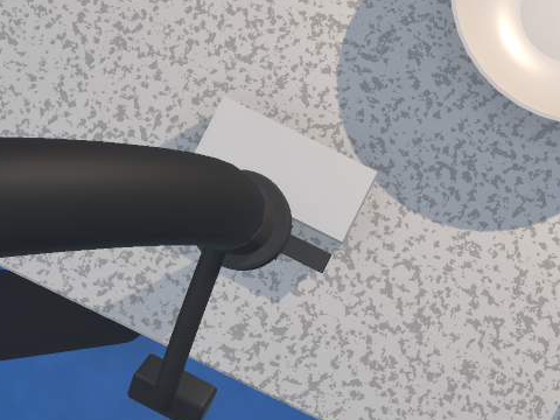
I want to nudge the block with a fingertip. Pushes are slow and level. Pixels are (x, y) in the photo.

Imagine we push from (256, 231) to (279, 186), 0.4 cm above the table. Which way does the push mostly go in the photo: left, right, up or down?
up

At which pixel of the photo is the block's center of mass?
(284, 171)

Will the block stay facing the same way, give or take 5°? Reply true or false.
true
